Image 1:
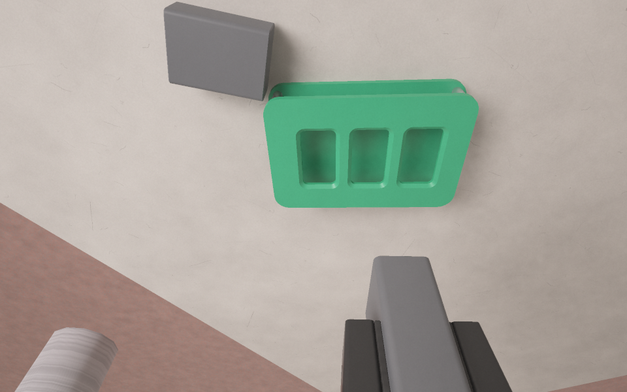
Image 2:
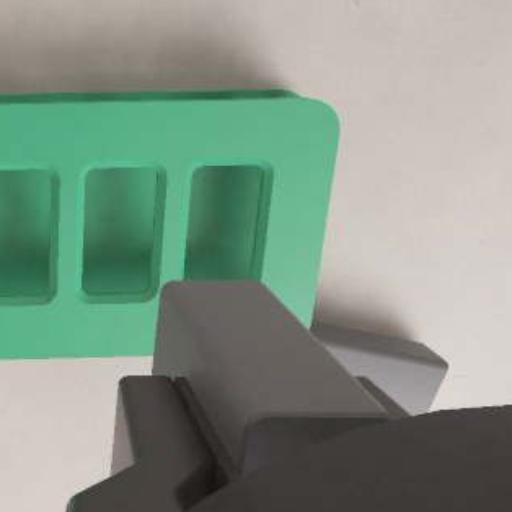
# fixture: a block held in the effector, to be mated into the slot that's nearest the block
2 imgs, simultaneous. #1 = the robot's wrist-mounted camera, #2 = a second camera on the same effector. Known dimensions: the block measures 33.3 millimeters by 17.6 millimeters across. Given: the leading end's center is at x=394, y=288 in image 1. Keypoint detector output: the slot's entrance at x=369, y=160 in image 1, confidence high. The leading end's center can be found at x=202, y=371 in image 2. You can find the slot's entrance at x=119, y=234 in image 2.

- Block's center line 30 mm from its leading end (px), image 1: x=412, y=378
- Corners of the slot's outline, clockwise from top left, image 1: x=353, y=131, x=390, y=131, x=384, y=185, x=350, y=185
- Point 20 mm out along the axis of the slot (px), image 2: x=135, y=257
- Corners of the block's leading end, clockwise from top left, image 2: x=163, y=281, x=264, y=282, x=237, y=452, x=144, y=452
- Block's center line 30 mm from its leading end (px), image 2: x=258, y=465
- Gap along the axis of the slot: 82 mm
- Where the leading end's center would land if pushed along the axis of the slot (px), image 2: x=116, y=238
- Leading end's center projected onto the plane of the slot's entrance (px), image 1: x=371, y=158

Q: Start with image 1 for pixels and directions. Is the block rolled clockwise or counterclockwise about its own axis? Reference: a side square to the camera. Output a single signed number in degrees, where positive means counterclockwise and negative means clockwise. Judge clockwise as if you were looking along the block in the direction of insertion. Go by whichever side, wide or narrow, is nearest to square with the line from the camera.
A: -15

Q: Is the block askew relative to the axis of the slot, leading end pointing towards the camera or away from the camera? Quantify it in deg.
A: Away, 1 degree

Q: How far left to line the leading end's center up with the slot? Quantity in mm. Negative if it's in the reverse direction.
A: 1

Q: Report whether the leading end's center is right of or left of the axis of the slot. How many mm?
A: Right, 1 mm

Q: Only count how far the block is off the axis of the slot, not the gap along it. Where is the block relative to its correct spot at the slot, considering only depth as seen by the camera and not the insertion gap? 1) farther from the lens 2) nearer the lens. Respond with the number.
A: 2

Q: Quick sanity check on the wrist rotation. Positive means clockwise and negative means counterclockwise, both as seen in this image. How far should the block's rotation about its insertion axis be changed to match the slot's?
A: -2°

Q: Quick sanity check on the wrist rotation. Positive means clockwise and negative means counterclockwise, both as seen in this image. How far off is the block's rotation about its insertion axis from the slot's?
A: 2°

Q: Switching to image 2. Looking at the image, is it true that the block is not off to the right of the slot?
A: Yes
